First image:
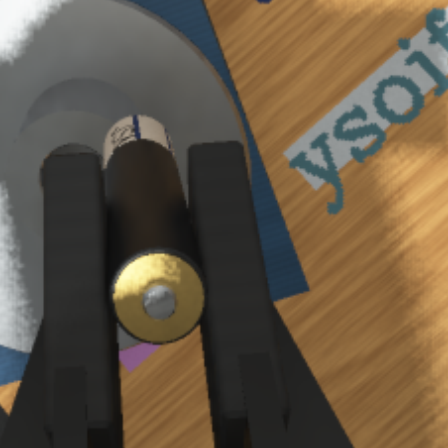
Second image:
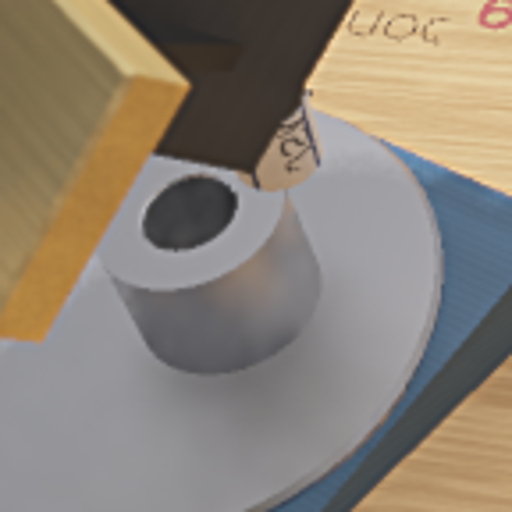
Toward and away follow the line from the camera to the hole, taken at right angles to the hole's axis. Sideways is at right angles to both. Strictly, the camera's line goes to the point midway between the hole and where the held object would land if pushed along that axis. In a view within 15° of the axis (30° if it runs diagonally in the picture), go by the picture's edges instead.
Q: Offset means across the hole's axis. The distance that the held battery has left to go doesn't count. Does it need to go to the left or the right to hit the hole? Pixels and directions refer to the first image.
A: left
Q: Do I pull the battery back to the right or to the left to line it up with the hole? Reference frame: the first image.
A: left
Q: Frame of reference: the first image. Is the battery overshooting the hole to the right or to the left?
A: right
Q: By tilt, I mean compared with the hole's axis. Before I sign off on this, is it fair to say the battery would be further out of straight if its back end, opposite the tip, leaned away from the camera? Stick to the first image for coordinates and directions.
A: No
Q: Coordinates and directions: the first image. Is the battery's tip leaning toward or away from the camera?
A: It's leaning away from the camera.
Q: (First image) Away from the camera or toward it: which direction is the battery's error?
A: Toward the camera.
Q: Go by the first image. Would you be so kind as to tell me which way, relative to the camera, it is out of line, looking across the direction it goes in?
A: Toward the camera
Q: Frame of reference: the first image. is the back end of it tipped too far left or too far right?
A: right
